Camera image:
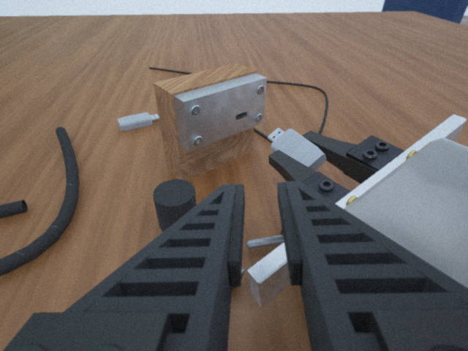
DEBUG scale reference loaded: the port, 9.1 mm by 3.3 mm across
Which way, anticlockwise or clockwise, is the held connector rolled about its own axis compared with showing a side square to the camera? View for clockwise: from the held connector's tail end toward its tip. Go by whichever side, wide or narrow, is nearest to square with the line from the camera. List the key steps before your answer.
Across its tip, its midline runs from (267, 138) to (279, 128)
Square to the camera, that would run from (268, 139) to (278, 126)
So it's rolled about 18° clockwise
Answer: clockwise

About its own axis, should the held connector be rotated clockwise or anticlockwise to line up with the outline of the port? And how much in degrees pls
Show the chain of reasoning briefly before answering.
Across its tip, its midline runs from (267, 138) to (279, 128)
Matched to the port, that would run from (267, 135) to (279, 131)
So it's rolled about 29° anticlockwise
Answer: clockwise, 29°

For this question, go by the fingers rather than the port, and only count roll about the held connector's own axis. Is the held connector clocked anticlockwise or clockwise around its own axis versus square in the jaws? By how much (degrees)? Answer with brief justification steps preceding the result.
Across its tip, its midline runs from (267, 138) to (279, 128)
Square in the fingers, that would run from (267, 136) to (279, 130)
So it's rolled about 20° anticlockwise
Answer: anticlockwise, 20°

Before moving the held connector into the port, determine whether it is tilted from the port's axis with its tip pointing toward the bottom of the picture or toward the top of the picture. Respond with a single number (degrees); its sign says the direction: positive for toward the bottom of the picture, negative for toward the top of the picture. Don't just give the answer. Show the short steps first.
Tip at (273, 133)
30 mm back along its center line: (313, 164)
If it were straight, that would be at (319, 158)
The difference has a component of 7.8 px toward the bottom of the picture
At about 2.23 px/mm, that's 7.8 / 2.23 = 3.5 mm
Its tail end leans asin(3.5 / 30) = 7° that way, so its tip points toward the top of the picture
Answer: -7

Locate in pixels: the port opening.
(241, 115)

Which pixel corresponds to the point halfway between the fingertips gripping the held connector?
(289, 146)

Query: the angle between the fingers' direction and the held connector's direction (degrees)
5°

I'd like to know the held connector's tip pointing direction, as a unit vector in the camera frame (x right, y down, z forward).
[-0.52, -0.57, 0.64]

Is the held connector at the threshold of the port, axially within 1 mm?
no

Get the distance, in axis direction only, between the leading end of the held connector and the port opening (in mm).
25.6 mm

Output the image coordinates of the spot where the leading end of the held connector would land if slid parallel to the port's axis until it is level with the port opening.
(241, 115)
